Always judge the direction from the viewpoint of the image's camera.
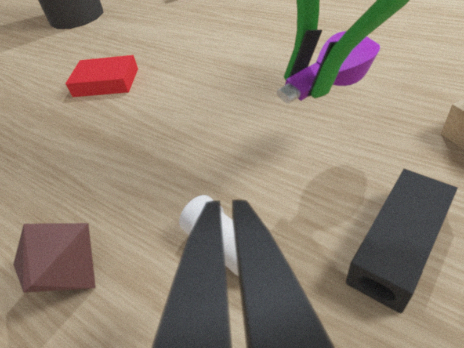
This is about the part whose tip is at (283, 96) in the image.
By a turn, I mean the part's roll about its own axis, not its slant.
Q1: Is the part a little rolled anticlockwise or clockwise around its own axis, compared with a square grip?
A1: Clockwise
